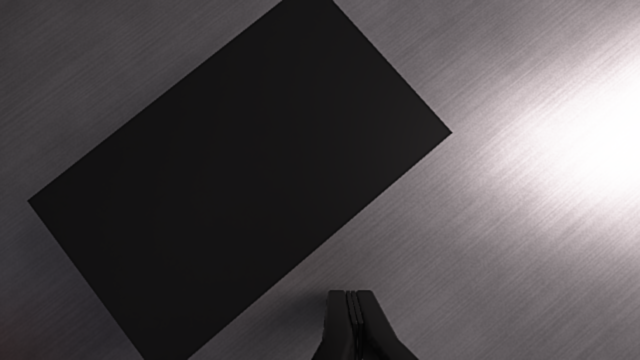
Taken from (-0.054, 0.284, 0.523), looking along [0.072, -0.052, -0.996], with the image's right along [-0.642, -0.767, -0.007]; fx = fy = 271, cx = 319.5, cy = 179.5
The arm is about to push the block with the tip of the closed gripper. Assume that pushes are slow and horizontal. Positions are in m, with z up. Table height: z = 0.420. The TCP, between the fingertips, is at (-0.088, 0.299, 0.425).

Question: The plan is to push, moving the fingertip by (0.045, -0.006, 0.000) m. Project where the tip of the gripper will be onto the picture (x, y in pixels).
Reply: (282, 197)

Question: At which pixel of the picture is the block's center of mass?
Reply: (257, 174)

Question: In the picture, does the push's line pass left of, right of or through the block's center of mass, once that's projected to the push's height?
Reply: Through it

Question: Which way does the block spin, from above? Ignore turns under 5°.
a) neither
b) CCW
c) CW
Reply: a
